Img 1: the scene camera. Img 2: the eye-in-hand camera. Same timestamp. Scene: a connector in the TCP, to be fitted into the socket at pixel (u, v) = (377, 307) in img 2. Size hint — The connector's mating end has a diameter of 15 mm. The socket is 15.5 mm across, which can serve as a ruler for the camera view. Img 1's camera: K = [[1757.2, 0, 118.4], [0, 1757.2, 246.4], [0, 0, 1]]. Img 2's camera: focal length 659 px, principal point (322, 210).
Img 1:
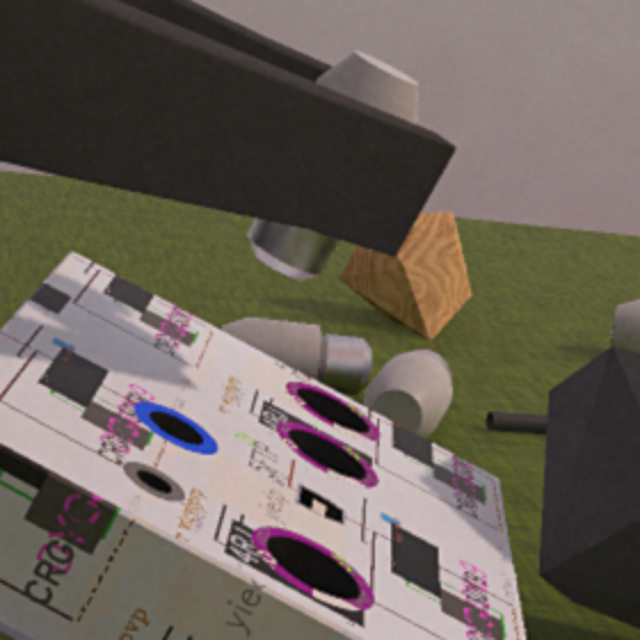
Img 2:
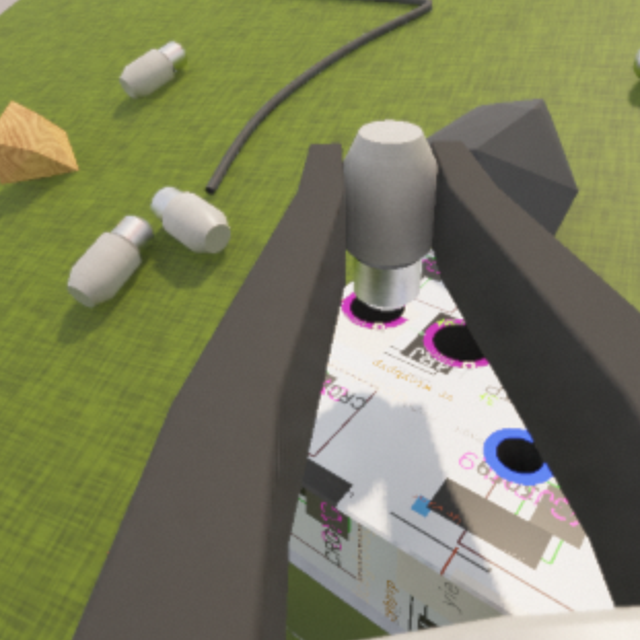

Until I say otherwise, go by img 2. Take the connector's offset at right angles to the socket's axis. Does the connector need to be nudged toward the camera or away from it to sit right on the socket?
Away from it
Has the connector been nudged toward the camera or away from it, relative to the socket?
Toward it
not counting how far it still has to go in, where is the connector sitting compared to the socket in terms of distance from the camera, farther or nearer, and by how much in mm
nearer, 28.1 mm
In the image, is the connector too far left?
No
